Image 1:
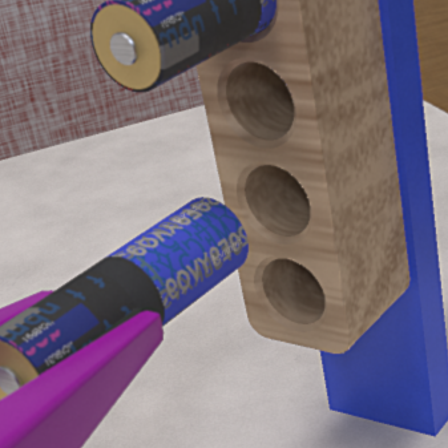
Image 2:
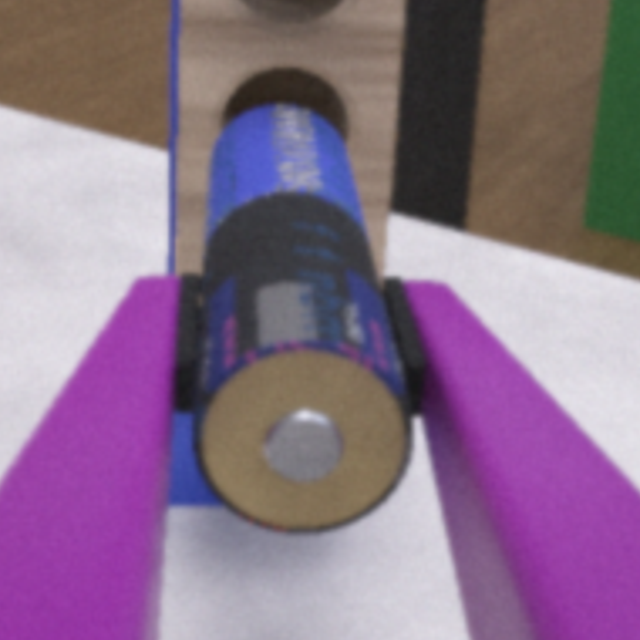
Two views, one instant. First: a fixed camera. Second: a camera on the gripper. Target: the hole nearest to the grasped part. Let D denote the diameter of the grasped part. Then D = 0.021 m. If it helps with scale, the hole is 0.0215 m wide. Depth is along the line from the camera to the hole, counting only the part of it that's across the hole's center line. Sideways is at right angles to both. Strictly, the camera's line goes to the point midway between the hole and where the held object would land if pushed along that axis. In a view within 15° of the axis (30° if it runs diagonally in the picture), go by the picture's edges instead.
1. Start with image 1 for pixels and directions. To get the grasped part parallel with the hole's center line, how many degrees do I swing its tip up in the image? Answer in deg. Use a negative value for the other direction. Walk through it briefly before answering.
Tip at (215, 233)
50 mm back along its center line: (79, 331)
If it were straight, that would be at (80, 334)
The difference has a component of 3.4 px up in the image
At about 4.54 px/mm, that's 3.4 / 4.54 = 0.7 mm
Its tail end leans asin(0.7 / 50) = 1° that way, so its tip points down in the image
Final answer: 1
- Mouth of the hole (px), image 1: (273, 203)
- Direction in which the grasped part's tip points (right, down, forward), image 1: [0.50, -0.46, 0.73]
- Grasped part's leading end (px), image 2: (278, 172)
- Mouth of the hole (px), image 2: (285, 131)
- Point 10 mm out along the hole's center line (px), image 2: (288, 153)
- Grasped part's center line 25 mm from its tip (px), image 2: (285, 242)
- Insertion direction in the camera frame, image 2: [0.00, -0.30, 0.95]
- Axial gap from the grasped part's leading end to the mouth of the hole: 22.9 mm
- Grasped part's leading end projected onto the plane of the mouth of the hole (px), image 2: (273, 119)
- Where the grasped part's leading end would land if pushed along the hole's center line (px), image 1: (266, 196)

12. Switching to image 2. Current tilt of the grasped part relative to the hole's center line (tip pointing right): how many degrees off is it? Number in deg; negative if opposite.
0
